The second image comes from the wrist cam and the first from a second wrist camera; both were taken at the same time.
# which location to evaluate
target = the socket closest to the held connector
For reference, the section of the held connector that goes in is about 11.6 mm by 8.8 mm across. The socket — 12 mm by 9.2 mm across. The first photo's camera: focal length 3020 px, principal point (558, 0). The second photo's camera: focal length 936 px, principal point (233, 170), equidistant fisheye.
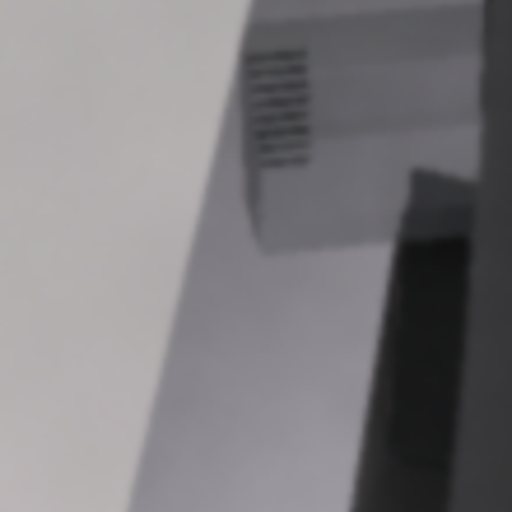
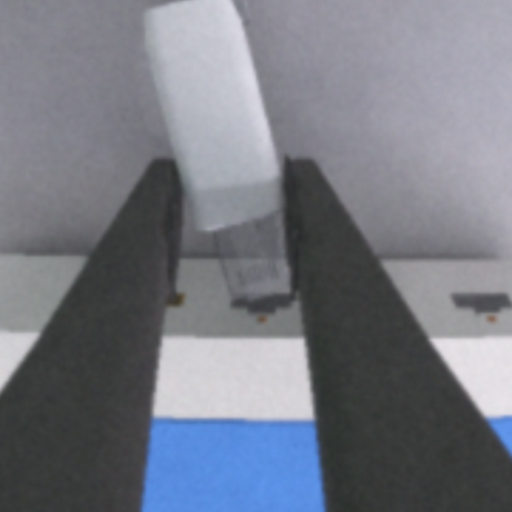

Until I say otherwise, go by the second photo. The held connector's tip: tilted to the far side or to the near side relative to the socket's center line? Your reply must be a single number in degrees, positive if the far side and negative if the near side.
-7
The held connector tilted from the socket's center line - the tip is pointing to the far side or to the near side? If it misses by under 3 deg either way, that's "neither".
Near side
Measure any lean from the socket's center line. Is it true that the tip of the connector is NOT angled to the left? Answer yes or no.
yes
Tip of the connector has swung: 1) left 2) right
2
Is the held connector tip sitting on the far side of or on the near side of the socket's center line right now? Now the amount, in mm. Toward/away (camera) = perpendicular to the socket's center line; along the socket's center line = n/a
Near side, 1.5 mm
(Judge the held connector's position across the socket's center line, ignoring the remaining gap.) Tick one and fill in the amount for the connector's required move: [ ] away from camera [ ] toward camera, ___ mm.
Away from camera, 1.5 mm
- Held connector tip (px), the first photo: (248, 139)
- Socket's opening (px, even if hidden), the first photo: (192, 122)
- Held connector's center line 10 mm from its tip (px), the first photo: (420, 123)
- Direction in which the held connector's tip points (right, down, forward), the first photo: [-0.97, 0.09, -0.20]
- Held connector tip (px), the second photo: (260, 289)
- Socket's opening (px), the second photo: (261, 301)
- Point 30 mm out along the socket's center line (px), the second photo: (264, 153)
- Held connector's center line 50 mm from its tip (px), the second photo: (194, 35)
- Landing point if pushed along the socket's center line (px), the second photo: (260, 304)
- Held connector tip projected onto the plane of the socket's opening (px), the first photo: (193, 129)
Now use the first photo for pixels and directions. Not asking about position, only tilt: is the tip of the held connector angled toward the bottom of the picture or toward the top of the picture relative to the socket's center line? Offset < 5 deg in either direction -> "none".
Down
